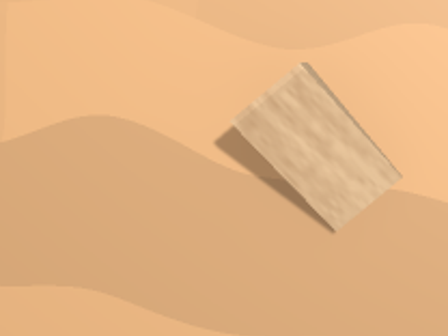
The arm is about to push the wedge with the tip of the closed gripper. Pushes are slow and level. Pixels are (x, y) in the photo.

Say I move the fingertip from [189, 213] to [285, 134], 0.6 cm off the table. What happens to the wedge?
It slides, and turns clockwise by about 25° (seen from above).
